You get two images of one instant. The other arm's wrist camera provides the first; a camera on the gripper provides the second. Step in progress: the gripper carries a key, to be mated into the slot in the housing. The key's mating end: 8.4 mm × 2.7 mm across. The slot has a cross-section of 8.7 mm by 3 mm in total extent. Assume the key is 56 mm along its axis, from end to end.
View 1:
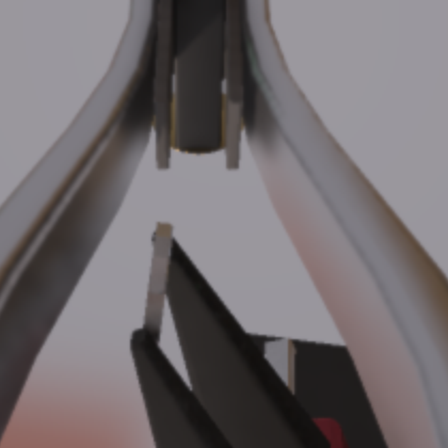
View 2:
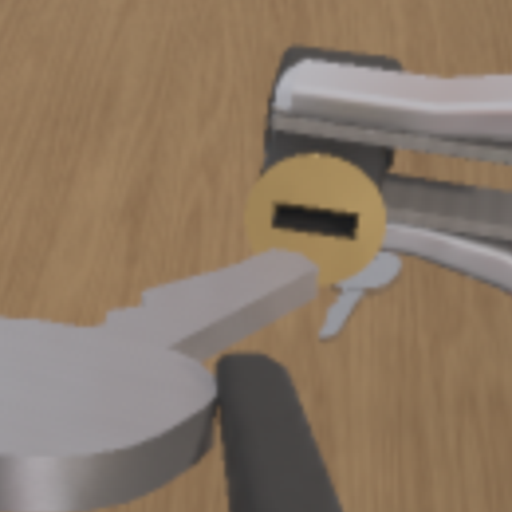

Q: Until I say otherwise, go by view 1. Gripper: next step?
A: Tilt the key's rear end 3° to the right and 21° nearer to the camera, pivoting on its tip. Twist it 5° clockwise, as seen from its rear end. Shift the key 5.9 mm to the right and 1.7 mm nearer to the camera. Then slide it straight in.

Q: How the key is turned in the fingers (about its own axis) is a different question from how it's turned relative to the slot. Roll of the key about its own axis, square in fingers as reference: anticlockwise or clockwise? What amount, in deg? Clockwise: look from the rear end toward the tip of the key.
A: Clockwise, 3°
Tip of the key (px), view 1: [163, 229]
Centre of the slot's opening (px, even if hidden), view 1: [198, 119]
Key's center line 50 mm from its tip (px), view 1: [156, 293]
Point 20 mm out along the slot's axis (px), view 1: [197, 201]
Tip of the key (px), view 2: [286, 265]
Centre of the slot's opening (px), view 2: [314, 220]
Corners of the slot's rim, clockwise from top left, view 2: [274, 201], [359, 213], [355, 240], [270, 228]
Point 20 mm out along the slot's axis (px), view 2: [302, 290]
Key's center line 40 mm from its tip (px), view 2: [43, 390]
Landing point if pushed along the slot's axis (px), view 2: [307, 164]
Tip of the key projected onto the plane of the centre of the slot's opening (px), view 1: [160, 112]
